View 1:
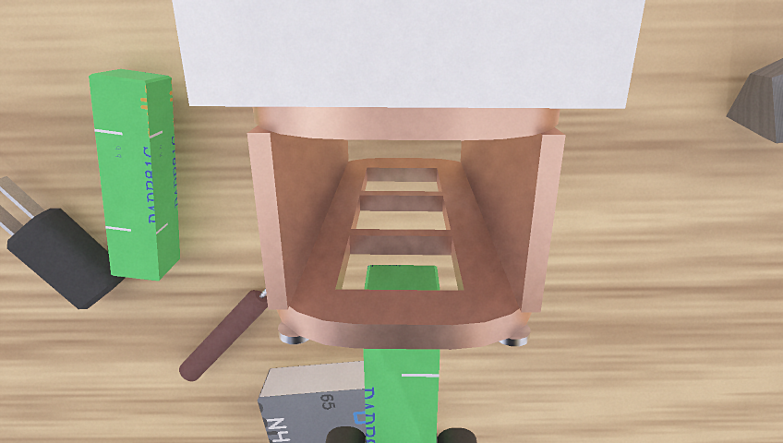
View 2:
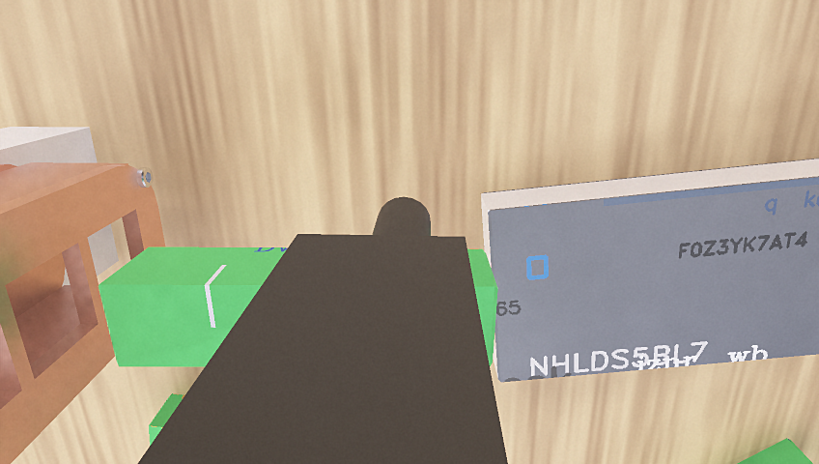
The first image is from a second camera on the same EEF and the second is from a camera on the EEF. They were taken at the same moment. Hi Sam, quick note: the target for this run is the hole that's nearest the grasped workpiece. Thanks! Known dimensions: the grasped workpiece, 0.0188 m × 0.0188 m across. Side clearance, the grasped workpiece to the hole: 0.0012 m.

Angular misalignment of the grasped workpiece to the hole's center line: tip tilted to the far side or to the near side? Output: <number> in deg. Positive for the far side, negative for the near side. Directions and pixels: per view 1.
0
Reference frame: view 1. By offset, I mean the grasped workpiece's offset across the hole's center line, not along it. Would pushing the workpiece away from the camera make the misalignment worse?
Yes
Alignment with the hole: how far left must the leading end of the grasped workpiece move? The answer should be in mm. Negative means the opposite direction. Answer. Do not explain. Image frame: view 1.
0
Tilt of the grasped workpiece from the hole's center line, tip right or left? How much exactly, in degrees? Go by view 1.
0°
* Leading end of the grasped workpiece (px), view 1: x=402, y=281
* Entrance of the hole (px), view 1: x=401, y=227
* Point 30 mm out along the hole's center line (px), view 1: x=400, y=332
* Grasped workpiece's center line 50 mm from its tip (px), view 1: x=401, y=429
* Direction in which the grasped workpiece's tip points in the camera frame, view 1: [0.00, -0.92, -0.38]
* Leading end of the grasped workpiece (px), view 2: x=130, y=303
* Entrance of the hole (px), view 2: x=57, y=307
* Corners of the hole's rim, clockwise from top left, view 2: x=5, y=285, x=78, y=242, x=98, y=323, x=34, y=379
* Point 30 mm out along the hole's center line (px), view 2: x=197, y=308
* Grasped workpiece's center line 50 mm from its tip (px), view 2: x=360, y=304
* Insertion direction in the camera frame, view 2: [-1.00, -0.01, 0.00]
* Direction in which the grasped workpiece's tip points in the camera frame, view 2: [-1.00, -0.01, 0.00]
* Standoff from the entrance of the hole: 15 mm
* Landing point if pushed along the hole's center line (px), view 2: x=60, y=303
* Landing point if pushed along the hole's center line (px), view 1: x=402, y=226
